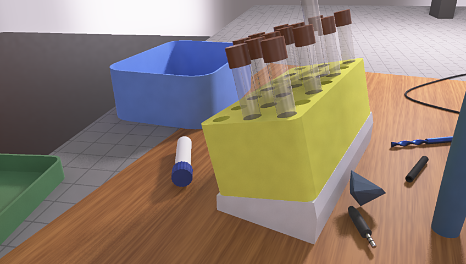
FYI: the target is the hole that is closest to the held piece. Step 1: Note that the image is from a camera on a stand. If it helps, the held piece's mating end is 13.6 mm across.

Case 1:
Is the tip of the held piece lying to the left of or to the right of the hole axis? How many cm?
0.10 cm left

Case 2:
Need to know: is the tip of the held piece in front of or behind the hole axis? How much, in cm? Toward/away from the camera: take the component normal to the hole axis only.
Unclear from this view: probably between 0.90 cm in front and 0.80 cm behind. I'd look again from closer, or from another side.
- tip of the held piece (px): (321, 75)
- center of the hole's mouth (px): (324, 82)
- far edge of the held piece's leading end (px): (321, 74)
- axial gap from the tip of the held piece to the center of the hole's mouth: 0.69 cm
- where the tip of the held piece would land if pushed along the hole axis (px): (323, 83)
